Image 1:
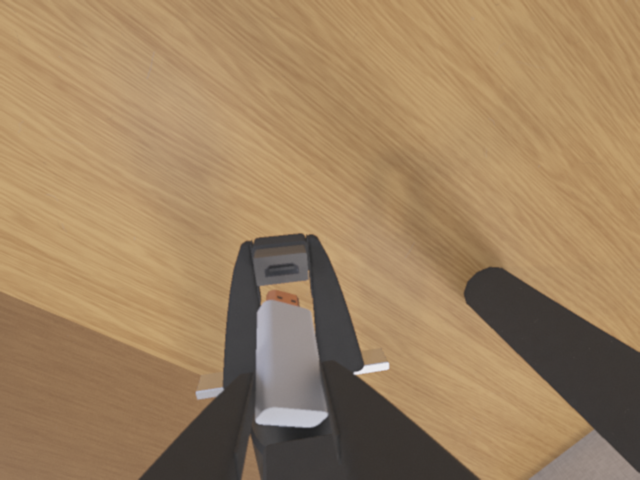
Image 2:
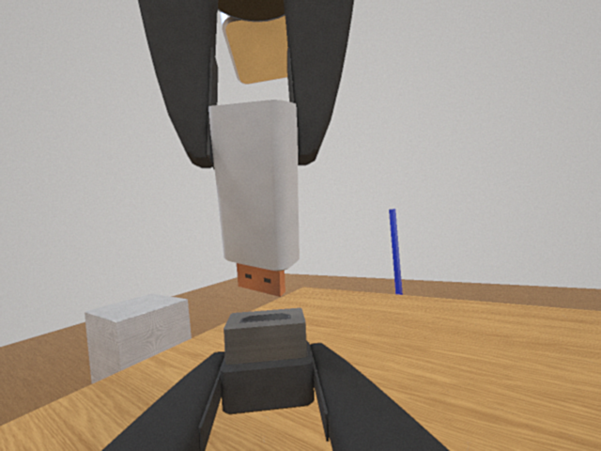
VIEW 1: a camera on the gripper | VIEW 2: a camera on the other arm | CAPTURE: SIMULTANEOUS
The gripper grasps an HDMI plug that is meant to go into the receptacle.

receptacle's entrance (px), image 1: [281, 269]
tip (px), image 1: [283, 295]
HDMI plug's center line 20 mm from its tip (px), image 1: [286, 335]
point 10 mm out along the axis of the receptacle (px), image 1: [282, 280]
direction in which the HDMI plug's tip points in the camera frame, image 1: [-0.16, -0.59, 0.79]
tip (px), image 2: [263, 288]
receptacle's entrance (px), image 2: [266, 317]
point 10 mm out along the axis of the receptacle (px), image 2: [264, 285]
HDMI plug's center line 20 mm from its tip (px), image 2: [258, 220]
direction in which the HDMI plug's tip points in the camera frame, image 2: [0.02, 0.96, 0.28]
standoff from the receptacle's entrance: 10.7 mm
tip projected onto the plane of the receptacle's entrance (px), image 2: [264, 325]
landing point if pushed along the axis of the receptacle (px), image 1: [283, 283]
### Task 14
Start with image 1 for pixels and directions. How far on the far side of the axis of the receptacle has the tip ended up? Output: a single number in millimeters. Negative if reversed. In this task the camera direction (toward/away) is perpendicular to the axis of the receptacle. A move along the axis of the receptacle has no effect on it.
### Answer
6.8
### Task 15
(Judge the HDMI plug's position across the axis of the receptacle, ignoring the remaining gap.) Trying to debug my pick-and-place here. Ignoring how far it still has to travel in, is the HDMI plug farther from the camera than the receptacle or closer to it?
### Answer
Farther
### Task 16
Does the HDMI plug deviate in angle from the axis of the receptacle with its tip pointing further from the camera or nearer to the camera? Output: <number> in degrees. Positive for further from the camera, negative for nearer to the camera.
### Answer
-16
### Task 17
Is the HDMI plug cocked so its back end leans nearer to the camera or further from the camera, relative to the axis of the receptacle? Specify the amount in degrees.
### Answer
16 degrees further
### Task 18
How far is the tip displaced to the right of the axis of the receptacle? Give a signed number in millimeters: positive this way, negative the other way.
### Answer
0.5
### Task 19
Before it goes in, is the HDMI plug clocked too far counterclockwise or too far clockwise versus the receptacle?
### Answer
clockwise
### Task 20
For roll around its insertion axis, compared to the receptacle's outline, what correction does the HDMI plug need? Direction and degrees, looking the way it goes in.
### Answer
Counterclockwise 31°
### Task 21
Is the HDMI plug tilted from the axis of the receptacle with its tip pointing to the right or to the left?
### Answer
left
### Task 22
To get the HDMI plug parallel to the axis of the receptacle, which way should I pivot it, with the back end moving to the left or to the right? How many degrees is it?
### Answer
2 degrees left
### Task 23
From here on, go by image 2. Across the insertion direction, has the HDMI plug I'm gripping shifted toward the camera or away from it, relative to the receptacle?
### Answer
It has shifted toward the camera.
